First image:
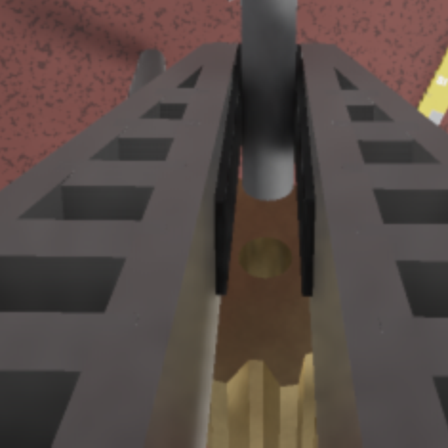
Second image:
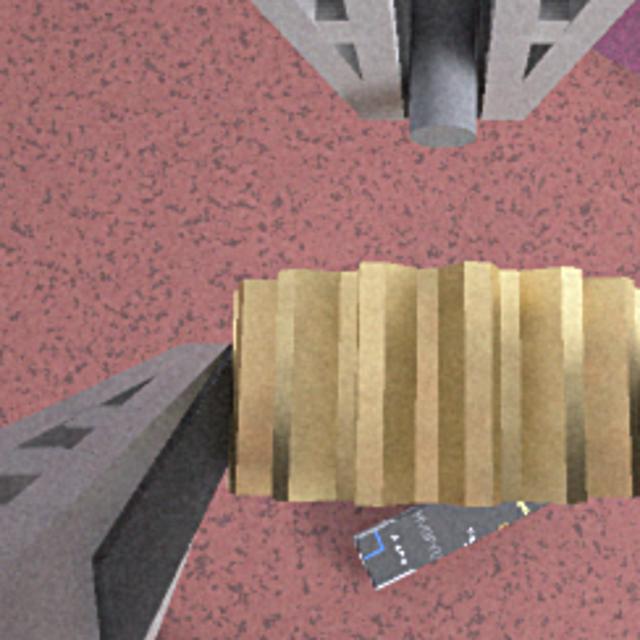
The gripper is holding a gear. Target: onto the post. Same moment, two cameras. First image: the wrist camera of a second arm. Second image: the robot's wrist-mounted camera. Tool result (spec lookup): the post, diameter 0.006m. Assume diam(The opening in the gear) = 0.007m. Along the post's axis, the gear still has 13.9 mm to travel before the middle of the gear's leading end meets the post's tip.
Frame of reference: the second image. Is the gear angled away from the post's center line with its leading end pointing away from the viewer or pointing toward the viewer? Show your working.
If it were straight, the gear would be seen about 80° from end-on
It's seen about 82° from end-on
Its back end leans 82 - 80 = 2° away from the viewer, so its leading end points toward the viewer
=> Toward
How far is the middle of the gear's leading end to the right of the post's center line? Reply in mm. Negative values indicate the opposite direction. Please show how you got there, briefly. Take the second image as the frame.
Leading end at (439, 294), post at (442, 137)
Gap along the axis ≈ 13.9 mm
Pushed straight on, it lands at (439, 150)
Its miss has a component of 3.0 px to the left
Scale that way ≈ 10.85 px/mm
Offset = 3.0 / 10.85 = 0.3 mm
=> -0.3
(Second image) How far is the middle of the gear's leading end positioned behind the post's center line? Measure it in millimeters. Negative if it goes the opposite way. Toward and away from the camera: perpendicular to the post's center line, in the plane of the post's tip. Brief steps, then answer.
The second image: leading end at (439, 294), post at (442, 137)
The first image: leading end at (265, 256), post at (267, 184)
Let g be the gap along the axis, d the offset away from the second image's camera, and s the offset to the right in the second image
s ≈ -0.3 mm
In the second image it looks 14.3 mm out along the axis: 0.94 g + 0.34 d = 14.3
In the first image it looks 9.1 mm out along the axis: 0.81 g - 0.59 d = 9.1
Solving: g = 13.9 mm, d = 3.6 mm
=> 3.6
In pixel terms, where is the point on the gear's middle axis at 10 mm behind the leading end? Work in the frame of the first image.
(265, 313)
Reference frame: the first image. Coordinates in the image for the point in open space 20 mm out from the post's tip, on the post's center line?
(267, 314)
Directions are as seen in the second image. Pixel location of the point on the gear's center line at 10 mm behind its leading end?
(439, 406)
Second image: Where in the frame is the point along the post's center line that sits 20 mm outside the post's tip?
(442, 357)
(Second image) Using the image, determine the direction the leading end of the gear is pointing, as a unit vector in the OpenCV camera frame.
[0.00, -0.98, 0.18]
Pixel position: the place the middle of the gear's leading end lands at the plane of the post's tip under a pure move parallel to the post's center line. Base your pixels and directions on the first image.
(265, 166)
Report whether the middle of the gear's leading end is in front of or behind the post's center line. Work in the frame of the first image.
Behind
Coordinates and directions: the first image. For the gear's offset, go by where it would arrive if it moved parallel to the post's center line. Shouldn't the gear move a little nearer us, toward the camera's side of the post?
Yes
